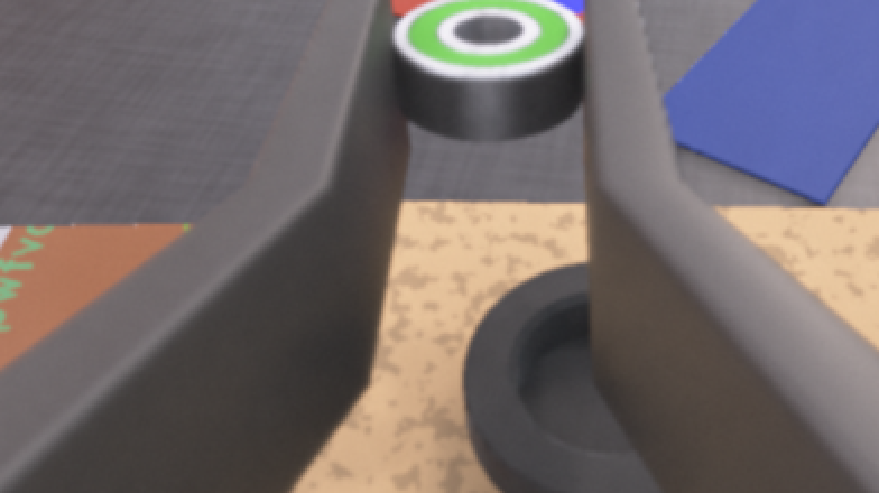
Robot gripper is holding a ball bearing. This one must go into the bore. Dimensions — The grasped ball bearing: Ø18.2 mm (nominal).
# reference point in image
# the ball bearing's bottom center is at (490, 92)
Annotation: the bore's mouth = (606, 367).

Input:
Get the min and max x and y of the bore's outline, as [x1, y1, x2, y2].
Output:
[516, 296, 698, 448]
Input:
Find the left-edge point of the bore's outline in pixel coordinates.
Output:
(515, 368)
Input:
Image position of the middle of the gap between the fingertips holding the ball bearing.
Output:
(491, 63)
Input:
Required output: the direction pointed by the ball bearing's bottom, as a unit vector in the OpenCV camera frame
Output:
[0.01, 0.89, 0.45]
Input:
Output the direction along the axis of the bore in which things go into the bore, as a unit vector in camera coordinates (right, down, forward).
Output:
[0.03, 0.81, 0.58]
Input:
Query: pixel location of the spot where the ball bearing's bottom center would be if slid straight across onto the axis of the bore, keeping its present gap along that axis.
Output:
(611, 168)
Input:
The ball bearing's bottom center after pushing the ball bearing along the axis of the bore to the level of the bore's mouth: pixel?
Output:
(503, 286)
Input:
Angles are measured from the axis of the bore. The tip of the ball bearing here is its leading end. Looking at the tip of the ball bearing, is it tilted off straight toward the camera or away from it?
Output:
Toward
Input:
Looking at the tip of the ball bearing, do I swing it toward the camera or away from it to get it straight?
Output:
Away
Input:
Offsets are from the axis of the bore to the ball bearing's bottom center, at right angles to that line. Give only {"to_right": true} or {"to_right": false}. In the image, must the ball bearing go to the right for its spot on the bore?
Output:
{"to_right": true}
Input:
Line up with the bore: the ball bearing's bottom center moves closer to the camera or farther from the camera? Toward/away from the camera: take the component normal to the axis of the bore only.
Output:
Closer
